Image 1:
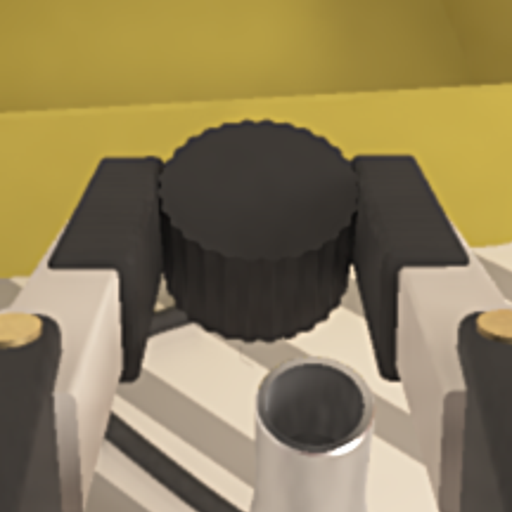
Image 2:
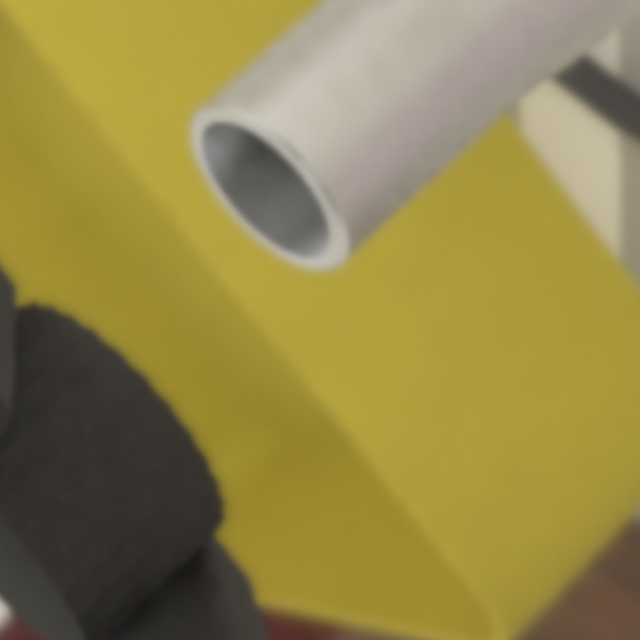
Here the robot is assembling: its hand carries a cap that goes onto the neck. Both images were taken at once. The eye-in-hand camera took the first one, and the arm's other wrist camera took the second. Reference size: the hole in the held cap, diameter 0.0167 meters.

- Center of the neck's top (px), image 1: [314, 402]
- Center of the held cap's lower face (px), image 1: [256, 268]
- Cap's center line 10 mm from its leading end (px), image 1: [258, 209]
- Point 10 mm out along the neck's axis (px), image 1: [317, 351]
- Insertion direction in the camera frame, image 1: [0.01, 0.76, 0.65]
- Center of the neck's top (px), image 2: [264, 190]
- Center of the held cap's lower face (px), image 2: [117, 418]
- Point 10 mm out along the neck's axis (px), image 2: [164, 280]
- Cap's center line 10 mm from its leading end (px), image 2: [17, 507]
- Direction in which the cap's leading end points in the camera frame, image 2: [0.73, -0.63, 0.28]
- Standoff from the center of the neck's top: 16.9 mm
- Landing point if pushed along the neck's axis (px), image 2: [276, 272]
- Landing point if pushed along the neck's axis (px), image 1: [257, 358]

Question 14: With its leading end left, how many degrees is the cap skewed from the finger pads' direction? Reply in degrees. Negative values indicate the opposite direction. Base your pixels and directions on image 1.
2

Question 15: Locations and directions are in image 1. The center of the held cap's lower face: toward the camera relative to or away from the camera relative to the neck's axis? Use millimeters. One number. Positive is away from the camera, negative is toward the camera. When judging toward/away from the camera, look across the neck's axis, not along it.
6.6

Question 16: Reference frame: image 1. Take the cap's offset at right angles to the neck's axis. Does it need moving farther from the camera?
No.

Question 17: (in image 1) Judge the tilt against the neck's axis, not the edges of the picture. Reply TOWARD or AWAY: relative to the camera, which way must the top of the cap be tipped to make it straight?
AWAY

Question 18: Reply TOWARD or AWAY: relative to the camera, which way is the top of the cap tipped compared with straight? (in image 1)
TOWARD

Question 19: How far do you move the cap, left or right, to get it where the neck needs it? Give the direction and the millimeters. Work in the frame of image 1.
7.3 mm right

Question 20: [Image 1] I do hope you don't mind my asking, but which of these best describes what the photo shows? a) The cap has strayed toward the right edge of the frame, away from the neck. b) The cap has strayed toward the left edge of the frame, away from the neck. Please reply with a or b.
b

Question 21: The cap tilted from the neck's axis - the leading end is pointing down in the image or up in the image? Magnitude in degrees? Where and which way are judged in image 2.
Down, 1°
